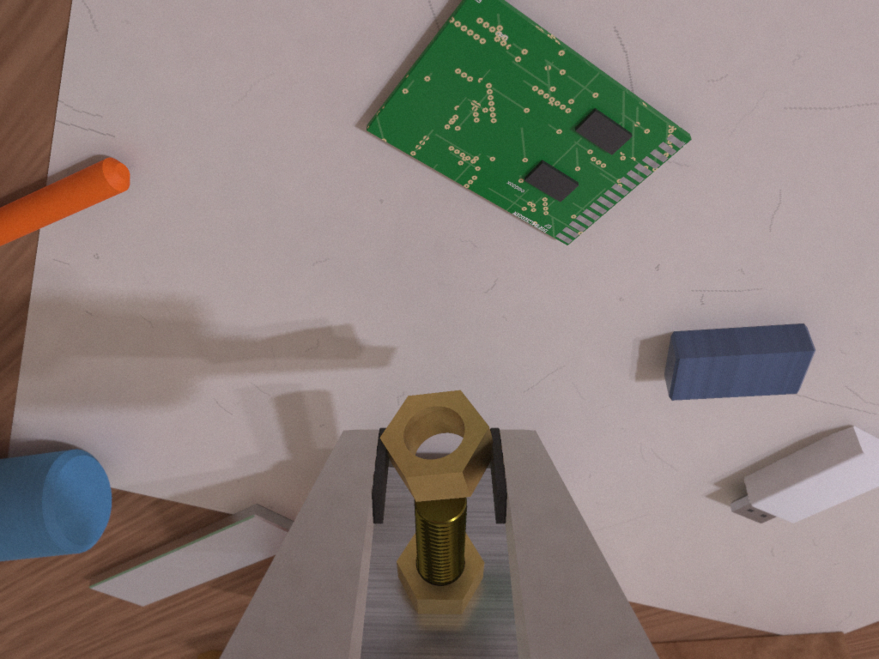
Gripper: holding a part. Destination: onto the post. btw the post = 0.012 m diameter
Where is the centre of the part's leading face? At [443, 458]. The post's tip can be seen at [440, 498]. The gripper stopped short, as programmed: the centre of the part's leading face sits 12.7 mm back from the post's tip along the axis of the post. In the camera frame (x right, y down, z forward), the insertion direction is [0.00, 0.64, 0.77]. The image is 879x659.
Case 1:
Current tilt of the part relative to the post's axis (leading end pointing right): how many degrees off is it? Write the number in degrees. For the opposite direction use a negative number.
11
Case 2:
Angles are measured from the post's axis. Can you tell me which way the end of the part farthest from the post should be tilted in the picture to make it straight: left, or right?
Right
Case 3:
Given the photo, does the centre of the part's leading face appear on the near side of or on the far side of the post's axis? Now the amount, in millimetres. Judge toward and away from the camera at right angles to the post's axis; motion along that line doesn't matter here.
3 mm to the far side
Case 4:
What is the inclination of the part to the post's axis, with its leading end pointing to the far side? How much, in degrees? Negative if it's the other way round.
-1
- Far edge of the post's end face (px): [440, 475]
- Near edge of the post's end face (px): [440, 522]
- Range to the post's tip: 17.6 cm
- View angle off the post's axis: 28°
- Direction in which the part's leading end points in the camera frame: [0.19, 0.64, 0.75]
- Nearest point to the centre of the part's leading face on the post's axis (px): [440, 469]
